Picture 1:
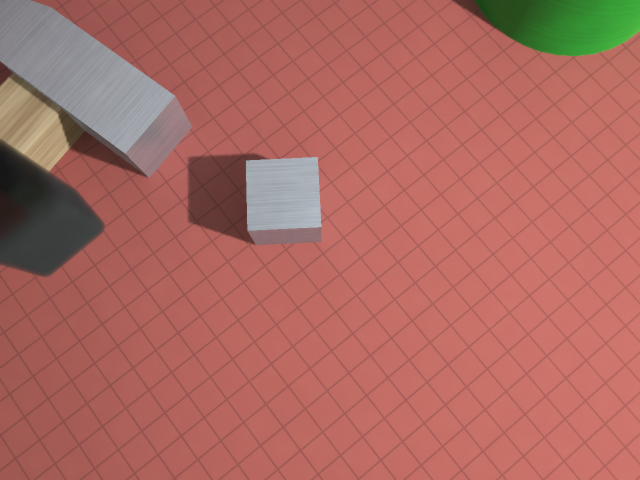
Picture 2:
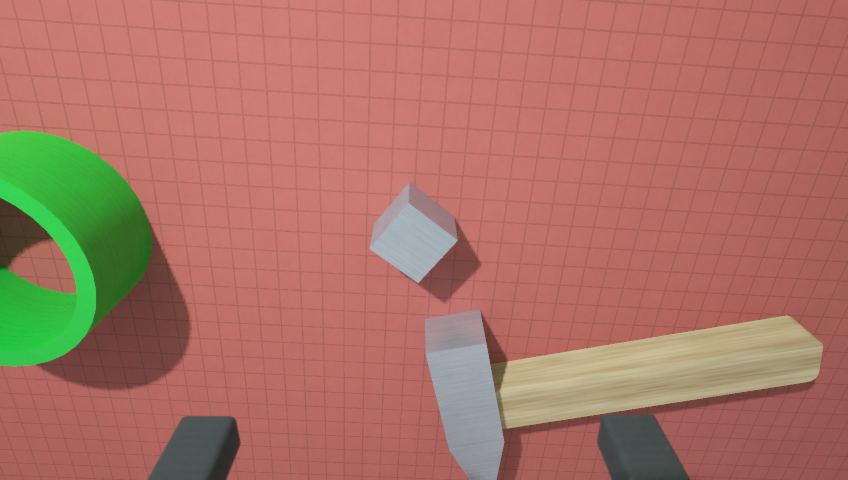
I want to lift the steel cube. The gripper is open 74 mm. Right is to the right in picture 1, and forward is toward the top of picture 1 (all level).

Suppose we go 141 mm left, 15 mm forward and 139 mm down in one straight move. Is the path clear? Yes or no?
No
